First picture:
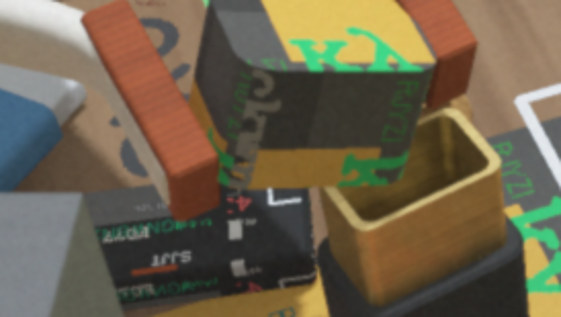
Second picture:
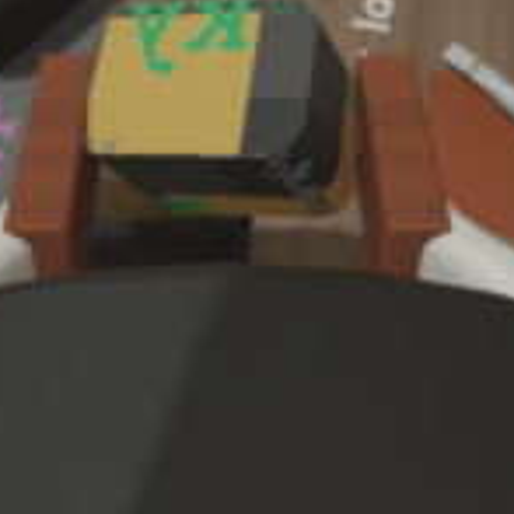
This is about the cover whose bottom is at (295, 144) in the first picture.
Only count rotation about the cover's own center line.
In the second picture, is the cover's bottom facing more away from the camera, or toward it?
Away
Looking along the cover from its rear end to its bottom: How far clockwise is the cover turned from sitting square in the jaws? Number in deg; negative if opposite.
10
